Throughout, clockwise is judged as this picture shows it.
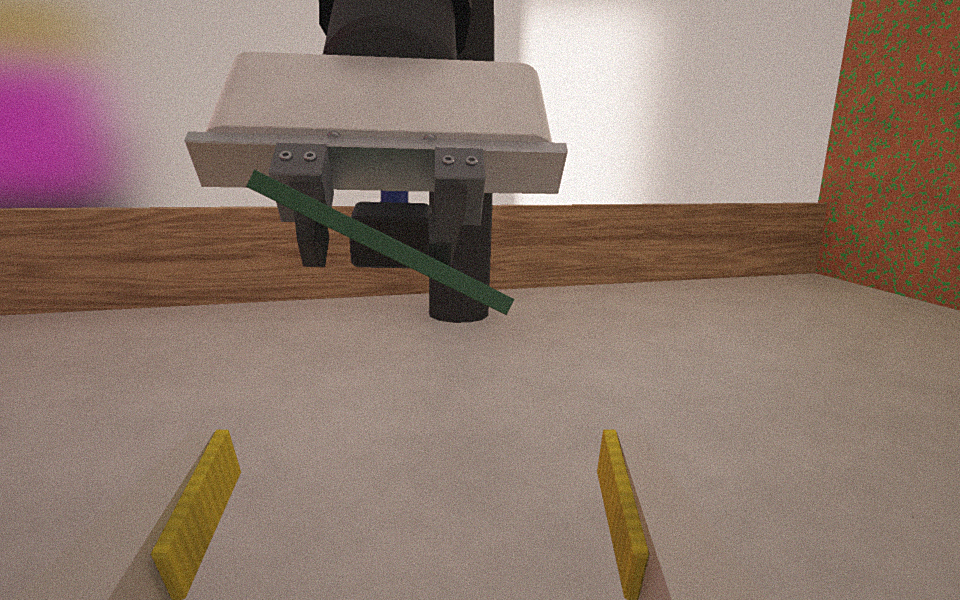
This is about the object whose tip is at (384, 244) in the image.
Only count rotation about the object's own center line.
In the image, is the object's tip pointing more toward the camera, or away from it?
Toward
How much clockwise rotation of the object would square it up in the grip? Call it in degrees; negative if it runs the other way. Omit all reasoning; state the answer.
-25.9
